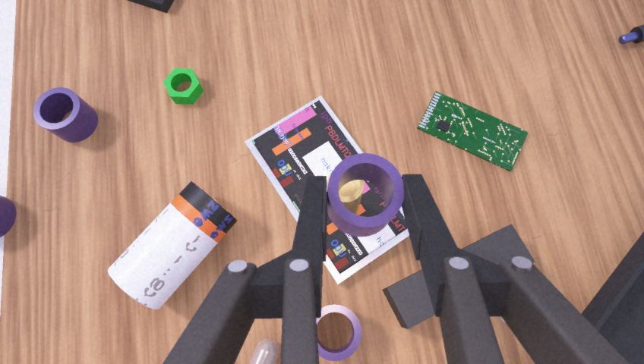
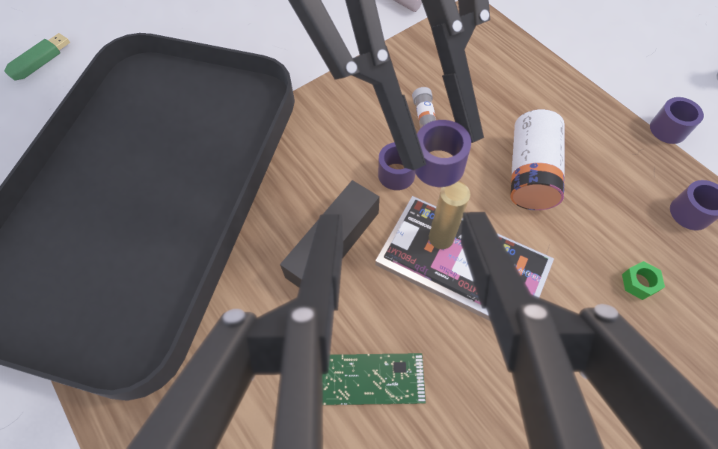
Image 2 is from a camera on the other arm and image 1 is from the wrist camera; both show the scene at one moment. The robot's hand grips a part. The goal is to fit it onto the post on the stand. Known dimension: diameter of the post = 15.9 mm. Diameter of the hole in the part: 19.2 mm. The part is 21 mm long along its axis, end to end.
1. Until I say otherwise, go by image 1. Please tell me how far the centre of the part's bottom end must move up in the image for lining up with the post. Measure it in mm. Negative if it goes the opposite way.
11.8

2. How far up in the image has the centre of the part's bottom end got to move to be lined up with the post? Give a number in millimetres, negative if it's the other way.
11.8

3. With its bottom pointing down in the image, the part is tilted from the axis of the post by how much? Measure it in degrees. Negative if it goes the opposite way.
0
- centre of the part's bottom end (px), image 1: (359,203)
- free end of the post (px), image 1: (345,182)
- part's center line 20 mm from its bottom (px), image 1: (365,189)
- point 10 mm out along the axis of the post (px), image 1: (346,175)
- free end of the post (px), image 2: (455,191)
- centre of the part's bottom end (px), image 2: (438,165)
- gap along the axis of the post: 11.9 mm
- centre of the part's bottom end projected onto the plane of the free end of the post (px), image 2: (436,178)
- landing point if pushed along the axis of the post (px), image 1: (358,210)

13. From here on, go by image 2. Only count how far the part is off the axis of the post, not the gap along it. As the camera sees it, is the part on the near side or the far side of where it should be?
the far side

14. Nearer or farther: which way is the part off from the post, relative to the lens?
Farther

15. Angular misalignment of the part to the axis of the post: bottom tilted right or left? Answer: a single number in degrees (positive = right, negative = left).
2
